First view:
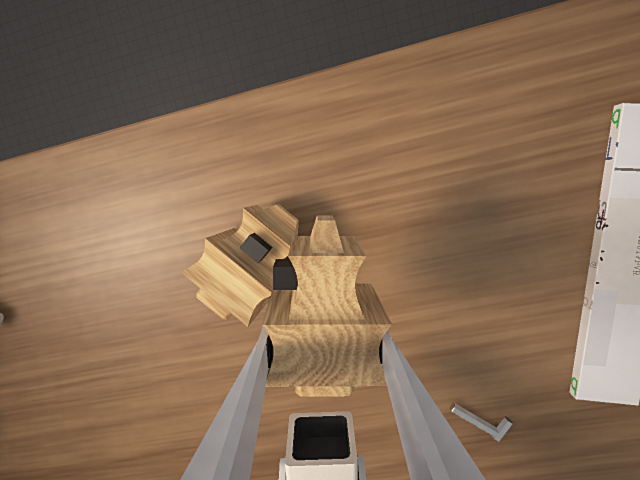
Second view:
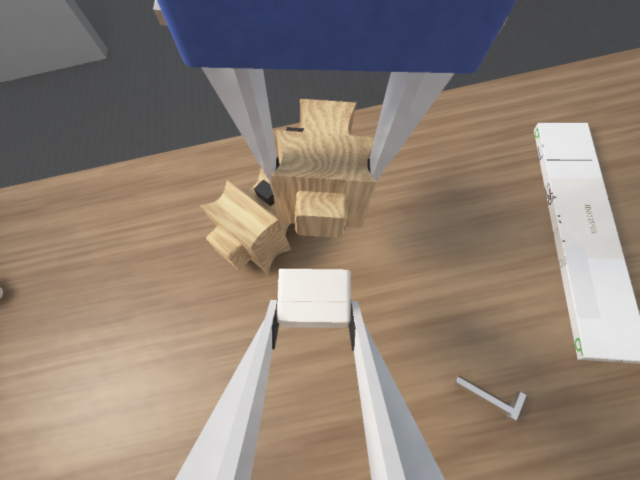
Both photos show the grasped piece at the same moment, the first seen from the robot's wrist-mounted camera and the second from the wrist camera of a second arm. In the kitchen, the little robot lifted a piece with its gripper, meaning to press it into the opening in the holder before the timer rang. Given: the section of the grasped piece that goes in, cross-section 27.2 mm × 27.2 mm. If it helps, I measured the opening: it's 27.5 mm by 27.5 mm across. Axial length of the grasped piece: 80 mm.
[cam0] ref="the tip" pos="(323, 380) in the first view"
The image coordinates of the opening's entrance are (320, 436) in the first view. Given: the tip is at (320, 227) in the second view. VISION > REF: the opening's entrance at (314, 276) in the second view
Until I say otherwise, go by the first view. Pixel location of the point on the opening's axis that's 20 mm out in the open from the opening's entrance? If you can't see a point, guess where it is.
(319, 402)
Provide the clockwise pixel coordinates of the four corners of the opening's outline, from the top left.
(294, 417), (346, 415), (350, 458), (291, 460)
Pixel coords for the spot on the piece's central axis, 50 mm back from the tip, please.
(324, 282)
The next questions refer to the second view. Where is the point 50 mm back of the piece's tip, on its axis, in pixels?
(324, 150)
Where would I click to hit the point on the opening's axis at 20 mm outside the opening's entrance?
(315, 239)
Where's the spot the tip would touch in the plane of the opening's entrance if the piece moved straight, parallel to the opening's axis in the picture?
(319, 278)
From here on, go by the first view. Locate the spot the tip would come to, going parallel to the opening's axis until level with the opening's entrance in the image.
(325, 428)
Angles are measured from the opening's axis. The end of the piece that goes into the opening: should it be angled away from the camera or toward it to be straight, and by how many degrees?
Away from the camera, 5°
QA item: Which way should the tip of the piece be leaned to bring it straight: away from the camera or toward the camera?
The tip should be leaned 5° away from the camera.
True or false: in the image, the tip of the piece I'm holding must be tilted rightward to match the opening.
True
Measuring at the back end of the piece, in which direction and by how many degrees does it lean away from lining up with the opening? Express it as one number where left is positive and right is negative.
-3°
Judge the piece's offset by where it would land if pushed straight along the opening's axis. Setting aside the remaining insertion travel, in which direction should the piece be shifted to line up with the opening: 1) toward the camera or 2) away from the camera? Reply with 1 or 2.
1
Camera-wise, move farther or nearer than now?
Nearer
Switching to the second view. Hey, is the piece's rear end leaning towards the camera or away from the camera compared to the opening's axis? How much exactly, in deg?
Away, 5°
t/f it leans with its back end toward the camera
false
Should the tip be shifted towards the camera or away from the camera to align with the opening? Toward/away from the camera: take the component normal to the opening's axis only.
Towards
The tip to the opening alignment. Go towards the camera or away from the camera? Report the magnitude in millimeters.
Towards, 5.4 mm
